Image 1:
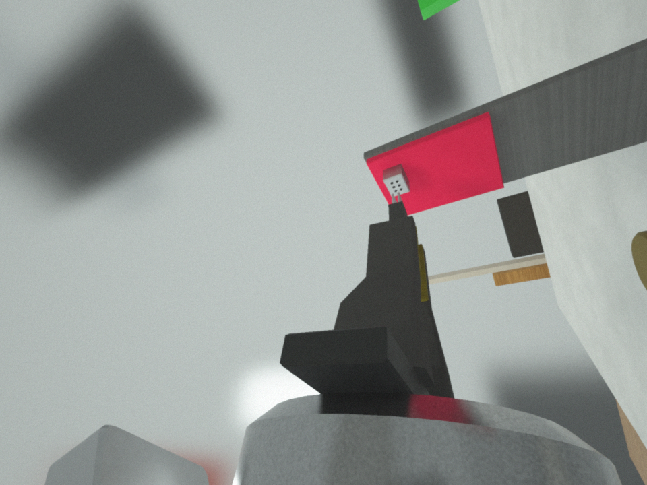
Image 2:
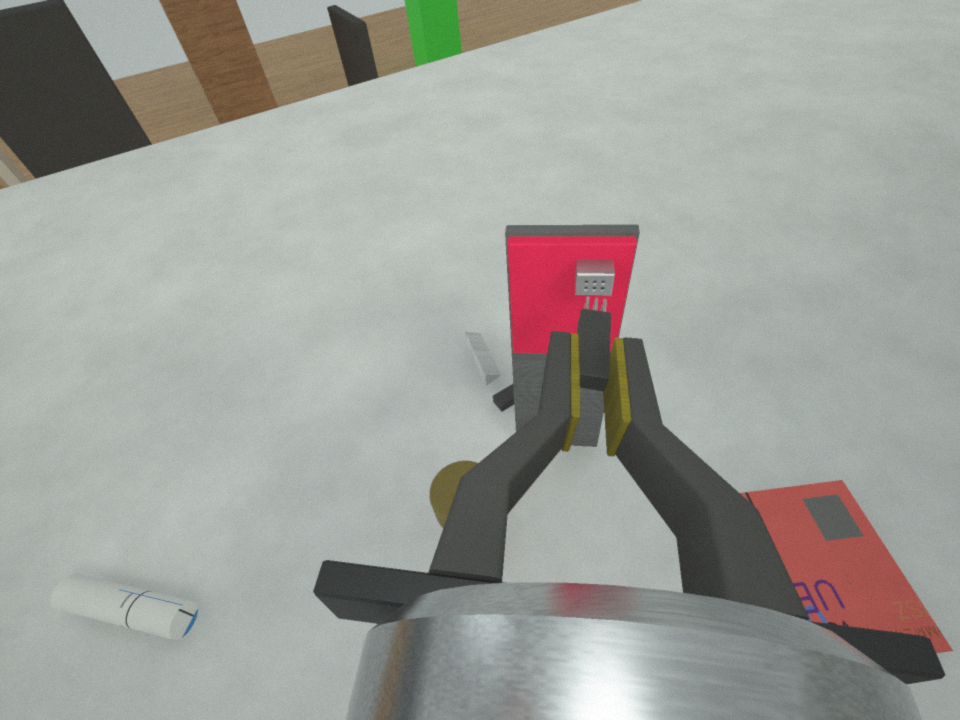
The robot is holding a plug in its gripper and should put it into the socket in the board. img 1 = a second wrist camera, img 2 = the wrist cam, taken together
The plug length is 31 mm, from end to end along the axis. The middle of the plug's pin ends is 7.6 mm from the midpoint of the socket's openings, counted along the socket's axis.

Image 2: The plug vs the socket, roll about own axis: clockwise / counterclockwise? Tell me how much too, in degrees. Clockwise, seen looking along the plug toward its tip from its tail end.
Clockwise, 5°
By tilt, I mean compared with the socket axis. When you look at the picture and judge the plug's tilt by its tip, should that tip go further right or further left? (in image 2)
The tip should go further left.
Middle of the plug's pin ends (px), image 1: (397, 197)
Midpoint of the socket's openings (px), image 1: (396, 186)
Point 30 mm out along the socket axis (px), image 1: (398, 235)
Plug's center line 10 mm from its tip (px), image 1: (398, 214)
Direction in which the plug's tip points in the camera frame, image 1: [0.08, -0.81, 0.58]
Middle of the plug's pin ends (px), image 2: (595, 301)
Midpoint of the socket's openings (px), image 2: (594, 285)
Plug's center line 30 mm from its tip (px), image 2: (589, 378)
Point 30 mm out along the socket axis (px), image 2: (598, 358)
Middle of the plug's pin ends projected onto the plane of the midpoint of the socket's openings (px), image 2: (594, 285)
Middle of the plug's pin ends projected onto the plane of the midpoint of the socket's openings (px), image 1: (396, 186)
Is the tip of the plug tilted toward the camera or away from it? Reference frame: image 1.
toward
